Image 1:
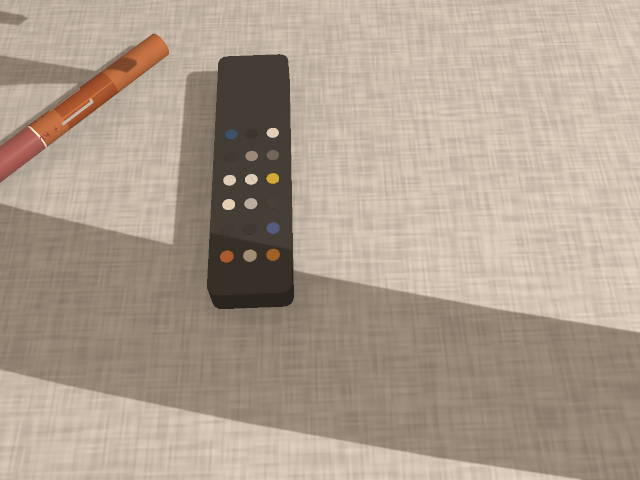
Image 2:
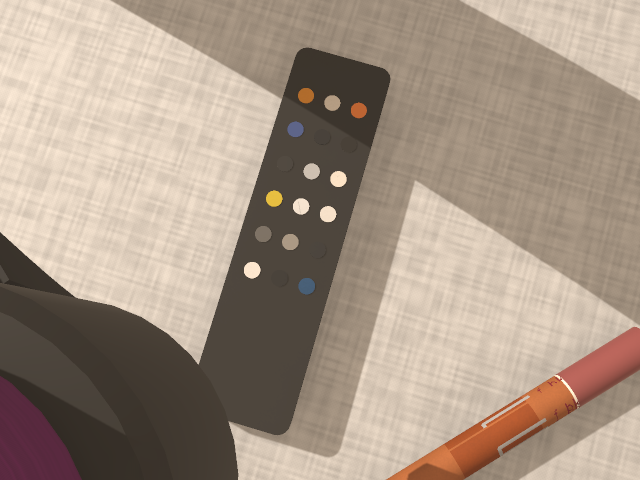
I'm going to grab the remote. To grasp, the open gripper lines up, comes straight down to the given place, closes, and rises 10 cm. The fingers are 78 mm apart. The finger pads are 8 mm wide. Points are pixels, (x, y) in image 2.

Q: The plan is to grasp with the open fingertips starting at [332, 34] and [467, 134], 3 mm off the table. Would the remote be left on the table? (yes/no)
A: yes
